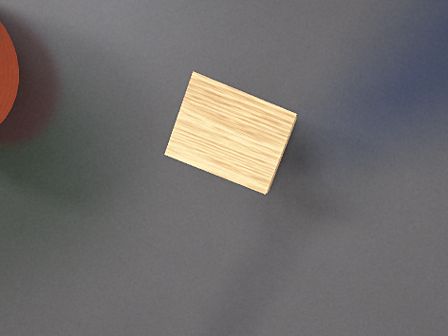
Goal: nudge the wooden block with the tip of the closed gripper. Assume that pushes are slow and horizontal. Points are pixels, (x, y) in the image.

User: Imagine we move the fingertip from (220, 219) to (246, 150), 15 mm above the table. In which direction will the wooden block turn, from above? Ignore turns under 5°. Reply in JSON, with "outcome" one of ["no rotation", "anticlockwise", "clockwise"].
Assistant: {"outcome": "anticlockwise"}
